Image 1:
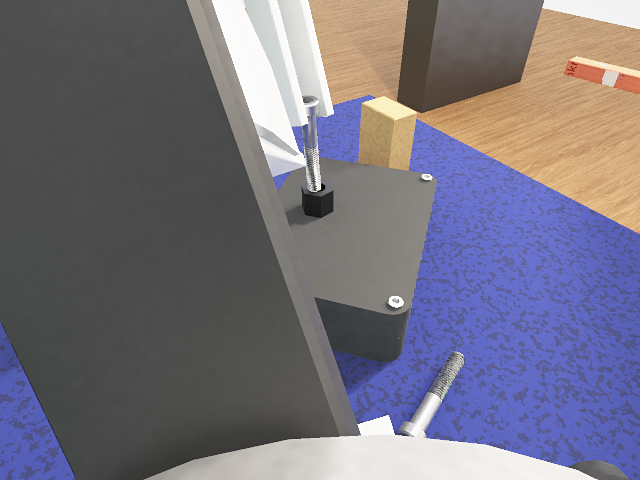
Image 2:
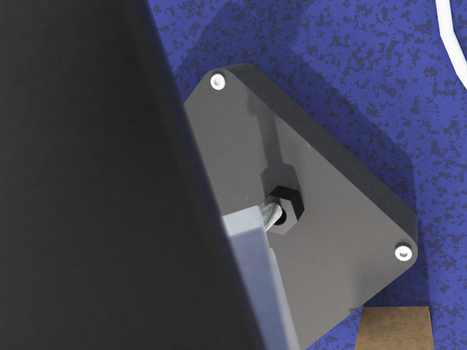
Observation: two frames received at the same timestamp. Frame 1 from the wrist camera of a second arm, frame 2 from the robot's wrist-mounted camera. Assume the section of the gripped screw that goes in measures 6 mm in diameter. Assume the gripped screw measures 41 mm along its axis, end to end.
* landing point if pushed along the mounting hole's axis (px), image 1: x=314, y=188
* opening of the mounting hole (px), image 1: x=317, y=187
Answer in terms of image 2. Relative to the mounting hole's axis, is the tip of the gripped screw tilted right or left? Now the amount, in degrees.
right, 1°
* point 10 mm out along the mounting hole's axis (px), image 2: x=268, y=226
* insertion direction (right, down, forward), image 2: [0.35, -0.27, 0.90]
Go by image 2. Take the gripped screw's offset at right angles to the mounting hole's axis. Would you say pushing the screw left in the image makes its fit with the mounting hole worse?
Yes
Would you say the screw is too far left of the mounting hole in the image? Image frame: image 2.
Yes
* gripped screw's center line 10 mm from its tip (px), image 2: x=264, y=219
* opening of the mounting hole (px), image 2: x=276, y=215
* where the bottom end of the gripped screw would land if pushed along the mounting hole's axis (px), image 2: x=274, y=210
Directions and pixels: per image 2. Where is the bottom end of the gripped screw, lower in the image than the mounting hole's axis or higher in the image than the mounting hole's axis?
higher
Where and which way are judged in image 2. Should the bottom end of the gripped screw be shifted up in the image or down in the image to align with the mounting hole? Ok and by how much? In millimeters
down, 1.7 mm
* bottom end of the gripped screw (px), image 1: x=314, y=188
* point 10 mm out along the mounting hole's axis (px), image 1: x=317, y=167
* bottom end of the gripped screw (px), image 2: x=273, y=210
